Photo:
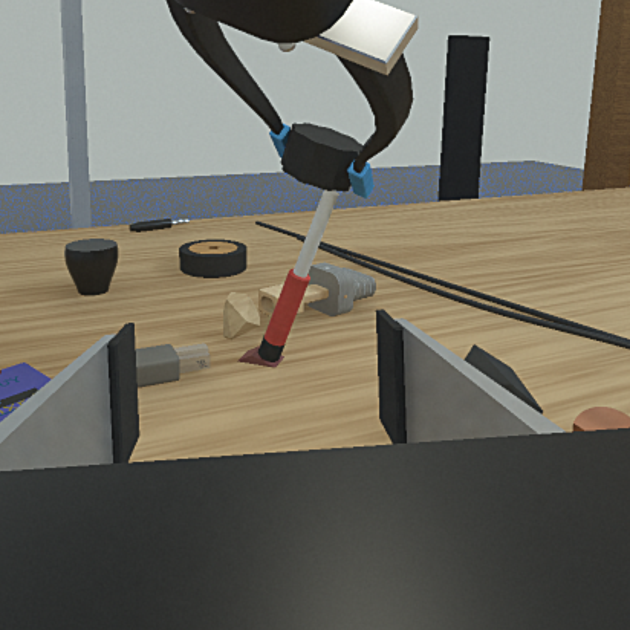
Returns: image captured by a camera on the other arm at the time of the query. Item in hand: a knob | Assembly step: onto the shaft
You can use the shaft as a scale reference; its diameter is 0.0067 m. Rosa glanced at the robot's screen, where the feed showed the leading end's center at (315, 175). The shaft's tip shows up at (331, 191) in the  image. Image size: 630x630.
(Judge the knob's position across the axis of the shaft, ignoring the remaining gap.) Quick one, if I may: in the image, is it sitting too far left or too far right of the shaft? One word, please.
left
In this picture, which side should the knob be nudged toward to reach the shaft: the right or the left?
It should be nudged toward the right.
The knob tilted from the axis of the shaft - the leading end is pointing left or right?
Right
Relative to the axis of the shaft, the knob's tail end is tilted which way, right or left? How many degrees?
Left, 2.0°
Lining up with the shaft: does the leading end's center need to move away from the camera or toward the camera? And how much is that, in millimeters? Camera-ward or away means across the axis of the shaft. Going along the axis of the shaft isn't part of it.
Unclear from this view: probably between 10.0 mm toward and 1.0 mm away. I'd look again from closer, or from another side.
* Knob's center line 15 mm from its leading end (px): (326, 144)
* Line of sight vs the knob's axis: 73.1°
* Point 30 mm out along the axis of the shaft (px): (355, 128)
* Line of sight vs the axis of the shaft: 75.3°
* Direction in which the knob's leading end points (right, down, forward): [-0.29, 0.90, 0.33]
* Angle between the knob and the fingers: 52.3°
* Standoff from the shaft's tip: 4.0 mm
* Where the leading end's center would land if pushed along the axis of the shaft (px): (312, 184)
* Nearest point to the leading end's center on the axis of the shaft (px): (334, 183)
